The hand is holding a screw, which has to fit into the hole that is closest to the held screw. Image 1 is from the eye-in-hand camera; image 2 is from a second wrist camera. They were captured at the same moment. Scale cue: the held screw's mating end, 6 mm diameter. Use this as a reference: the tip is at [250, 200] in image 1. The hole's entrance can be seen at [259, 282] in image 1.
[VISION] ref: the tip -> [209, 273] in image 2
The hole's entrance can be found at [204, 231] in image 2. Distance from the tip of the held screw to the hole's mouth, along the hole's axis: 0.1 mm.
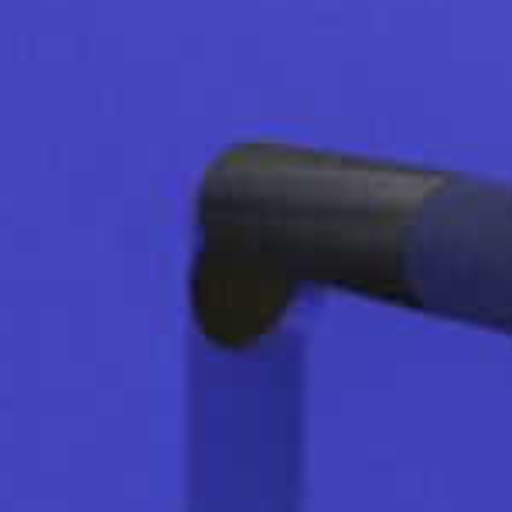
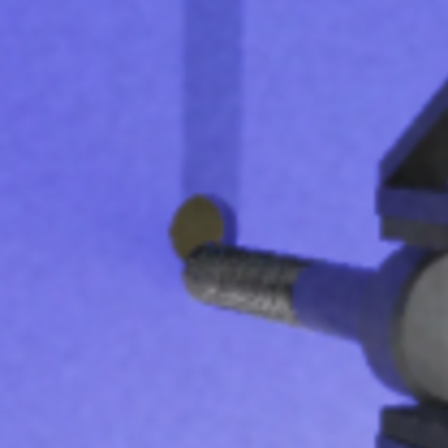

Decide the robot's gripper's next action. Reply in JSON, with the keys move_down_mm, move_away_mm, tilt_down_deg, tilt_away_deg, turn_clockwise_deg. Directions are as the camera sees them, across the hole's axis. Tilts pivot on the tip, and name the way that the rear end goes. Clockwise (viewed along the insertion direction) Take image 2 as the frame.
{"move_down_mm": -3.7, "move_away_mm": -1.3, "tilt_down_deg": 0, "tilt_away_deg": 0, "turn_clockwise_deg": 0}
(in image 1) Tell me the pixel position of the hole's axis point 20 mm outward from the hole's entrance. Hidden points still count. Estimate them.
[466, 340]
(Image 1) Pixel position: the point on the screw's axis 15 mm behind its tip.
[400, 233]
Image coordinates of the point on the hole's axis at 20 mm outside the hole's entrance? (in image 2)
[312, 247]
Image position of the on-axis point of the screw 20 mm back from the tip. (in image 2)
[318, 295]
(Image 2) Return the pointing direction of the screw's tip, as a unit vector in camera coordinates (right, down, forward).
[-0.57, 0.00, 0.82]
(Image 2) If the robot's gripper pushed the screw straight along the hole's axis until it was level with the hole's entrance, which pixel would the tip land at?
[209, 273]
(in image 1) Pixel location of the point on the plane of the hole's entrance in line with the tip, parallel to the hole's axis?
[249, 199]
